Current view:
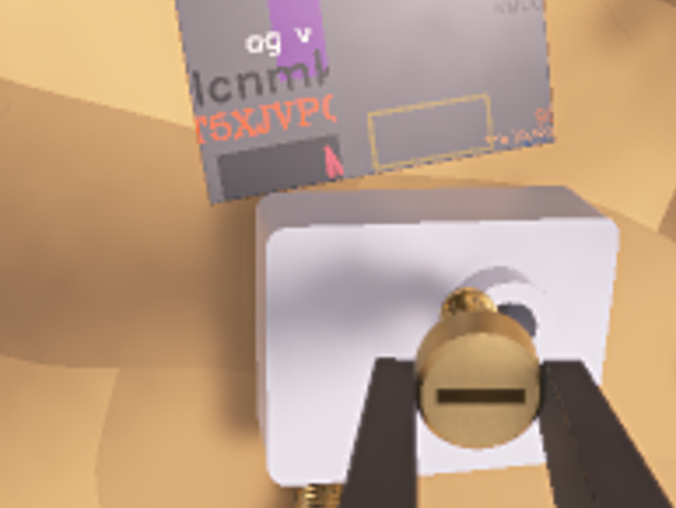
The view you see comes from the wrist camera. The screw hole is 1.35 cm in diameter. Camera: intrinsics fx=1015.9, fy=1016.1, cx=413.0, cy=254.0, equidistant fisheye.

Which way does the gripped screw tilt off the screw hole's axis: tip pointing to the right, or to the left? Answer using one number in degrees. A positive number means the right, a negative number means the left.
+13
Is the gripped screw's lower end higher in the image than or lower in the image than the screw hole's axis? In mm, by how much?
7.9 mm higher
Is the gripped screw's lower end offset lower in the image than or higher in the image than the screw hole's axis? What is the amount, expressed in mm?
7.9 mm higher
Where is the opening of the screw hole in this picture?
(507, 330)
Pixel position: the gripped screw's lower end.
(468, 313)
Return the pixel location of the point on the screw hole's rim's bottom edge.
(506, 358)
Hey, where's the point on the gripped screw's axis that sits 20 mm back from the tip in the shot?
(474, 354)
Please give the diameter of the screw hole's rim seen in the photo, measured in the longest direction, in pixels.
62
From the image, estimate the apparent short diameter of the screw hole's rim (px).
53
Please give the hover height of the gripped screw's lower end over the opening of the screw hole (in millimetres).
5.7
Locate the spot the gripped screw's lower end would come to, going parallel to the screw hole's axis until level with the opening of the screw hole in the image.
(460, 302)
